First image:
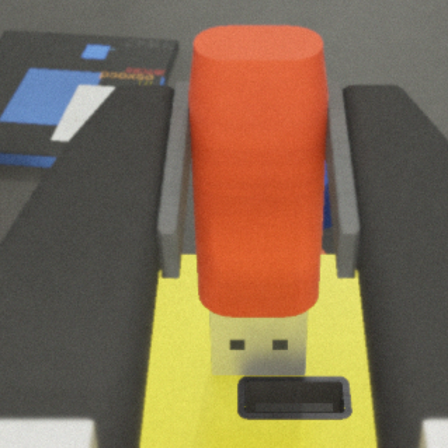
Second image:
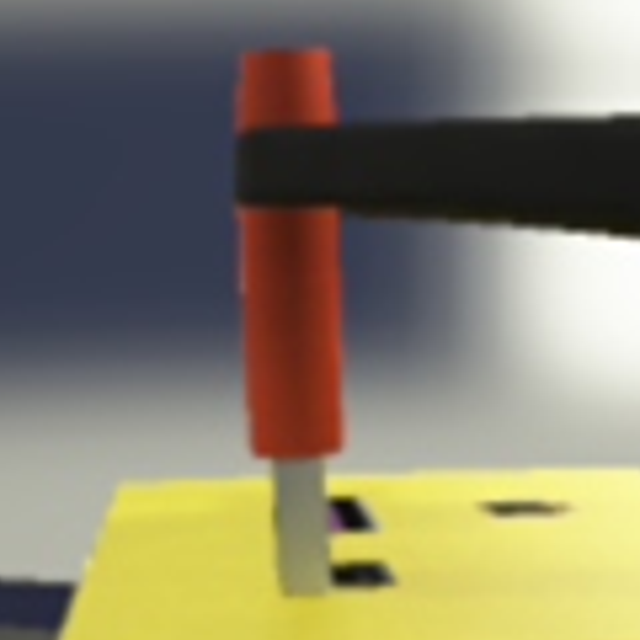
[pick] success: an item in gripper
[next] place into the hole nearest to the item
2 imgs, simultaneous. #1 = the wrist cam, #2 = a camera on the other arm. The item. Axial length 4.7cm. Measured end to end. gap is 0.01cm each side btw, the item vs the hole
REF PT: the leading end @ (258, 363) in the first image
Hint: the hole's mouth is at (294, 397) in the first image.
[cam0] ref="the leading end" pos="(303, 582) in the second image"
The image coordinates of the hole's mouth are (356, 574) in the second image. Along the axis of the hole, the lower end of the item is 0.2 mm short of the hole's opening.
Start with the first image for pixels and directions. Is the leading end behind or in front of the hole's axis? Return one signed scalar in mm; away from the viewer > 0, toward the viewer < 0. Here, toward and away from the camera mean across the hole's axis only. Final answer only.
5
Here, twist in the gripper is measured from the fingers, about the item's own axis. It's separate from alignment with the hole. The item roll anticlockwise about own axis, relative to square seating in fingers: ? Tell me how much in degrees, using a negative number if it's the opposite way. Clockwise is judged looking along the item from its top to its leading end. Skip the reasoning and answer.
0
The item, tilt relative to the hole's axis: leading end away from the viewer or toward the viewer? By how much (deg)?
2 degrees toward
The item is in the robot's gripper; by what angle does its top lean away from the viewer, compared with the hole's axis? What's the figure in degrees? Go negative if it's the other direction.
2
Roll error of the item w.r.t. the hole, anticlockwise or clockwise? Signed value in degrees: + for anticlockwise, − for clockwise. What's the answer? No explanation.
0
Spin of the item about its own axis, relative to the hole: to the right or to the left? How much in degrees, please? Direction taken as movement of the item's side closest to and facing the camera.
0 degrees
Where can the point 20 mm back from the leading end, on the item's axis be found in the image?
(258, 244)
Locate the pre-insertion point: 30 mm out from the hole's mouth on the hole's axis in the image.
(300, 215)
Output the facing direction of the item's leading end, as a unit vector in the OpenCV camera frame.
[0.00, 0.84, 0.54]
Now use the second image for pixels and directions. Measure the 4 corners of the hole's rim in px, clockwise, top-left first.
(326, 564), (375, 562), (388, 585), (335, 587)
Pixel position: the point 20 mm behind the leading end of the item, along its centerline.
(291, 360)
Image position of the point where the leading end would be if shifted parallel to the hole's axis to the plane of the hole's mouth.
(303, 585)
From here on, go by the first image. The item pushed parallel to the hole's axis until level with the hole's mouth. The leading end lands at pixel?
(258, 364)
